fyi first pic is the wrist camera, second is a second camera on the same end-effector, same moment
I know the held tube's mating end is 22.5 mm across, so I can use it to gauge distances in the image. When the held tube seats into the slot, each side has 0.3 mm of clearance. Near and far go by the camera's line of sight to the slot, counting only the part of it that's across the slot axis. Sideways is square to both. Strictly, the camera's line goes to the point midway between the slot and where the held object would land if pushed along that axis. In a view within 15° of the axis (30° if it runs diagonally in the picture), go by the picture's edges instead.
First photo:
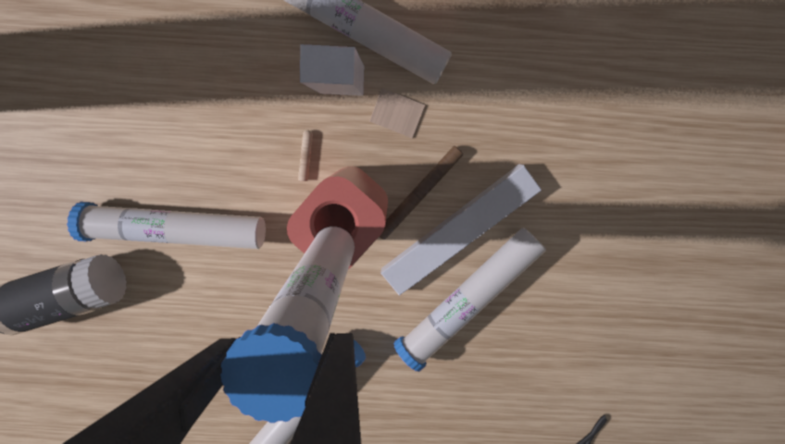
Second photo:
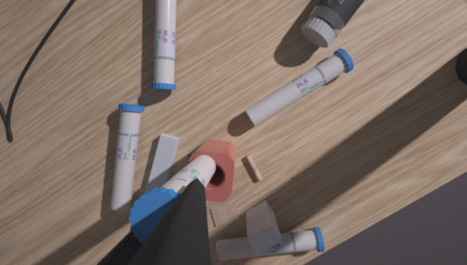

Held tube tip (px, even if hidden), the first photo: x=334, y=246
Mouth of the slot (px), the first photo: x=334, y=224
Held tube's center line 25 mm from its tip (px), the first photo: x=327, y=260
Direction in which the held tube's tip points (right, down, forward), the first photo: [0.01, -0.24, 0.97]
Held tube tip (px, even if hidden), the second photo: x=203, y=166
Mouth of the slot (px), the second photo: x=211, y=176
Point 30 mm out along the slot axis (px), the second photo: x=207, y=186
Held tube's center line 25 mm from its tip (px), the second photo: x=198, y=172
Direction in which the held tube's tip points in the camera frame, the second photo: [0.06, -0.07, 1.00]
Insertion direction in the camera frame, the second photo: [0.03, -0.11, 0.99]
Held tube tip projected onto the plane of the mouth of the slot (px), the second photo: x=203, y=166
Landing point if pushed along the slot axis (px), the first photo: x=334, y=245
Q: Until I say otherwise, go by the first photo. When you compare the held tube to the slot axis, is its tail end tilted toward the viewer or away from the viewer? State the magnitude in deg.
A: 2° away
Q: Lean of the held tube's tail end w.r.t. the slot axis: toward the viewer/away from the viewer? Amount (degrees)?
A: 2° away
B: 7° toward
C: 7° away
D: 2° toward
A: A
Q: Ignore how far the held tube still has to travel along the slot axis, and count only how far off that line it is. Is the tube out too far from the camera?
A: Yes
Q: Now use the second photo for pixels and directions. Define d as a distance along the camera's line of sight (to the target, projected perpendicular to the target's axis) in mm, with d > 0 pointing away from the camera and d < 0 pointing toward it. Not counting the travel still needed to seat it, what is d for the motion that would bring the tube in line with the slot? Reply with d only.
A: 6
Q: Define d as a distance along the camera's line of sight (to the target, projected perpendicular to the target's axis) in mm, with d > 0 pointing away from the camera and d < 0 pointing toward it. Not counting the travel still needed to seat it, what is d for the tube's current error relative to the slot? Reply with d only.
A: -6
